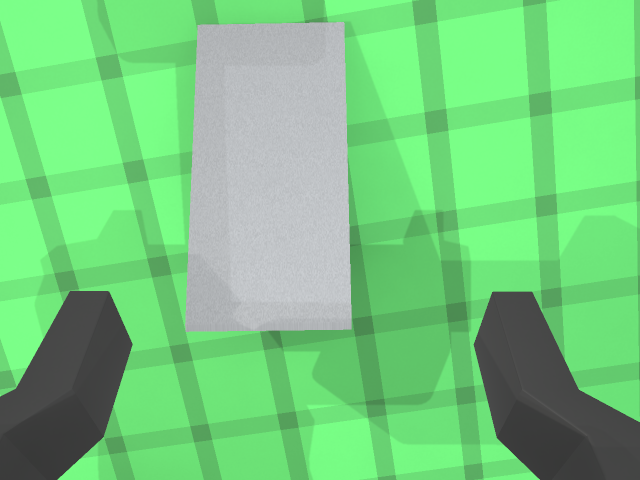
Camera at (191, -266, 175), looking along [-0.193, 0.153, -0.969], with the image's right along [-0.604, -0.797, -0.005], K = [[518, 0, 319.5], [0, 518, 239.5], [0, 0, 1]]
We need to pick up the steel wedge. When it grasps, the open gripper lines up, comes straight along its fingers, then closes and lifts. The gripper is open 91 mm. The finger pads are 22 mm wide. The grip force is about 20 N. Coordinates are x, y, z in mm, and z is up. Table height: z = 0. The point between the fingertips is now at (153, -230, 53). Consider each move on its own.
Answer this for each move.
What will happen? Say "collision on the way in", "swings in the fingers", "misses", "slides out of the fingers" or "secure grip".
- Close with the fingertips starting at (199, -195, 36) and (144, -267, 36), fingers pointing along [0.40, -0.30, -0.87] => secure grip
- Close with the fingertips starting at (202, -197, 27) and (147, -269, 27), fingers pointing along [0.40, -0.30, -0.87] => secure grip
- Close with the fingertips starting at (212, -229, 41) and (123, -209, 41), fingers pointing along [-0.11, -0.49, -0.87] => slides out of the fingers
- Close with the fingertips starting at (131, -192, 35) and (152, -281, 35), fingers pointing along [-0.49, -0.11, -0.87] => slides out of the fingers
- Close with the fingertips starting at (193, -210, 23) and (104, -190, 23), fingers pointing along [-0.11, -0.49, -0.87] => collision on the way in
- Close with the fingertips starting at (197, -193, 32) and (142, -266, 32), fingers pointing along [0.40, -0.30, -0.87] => secure grip
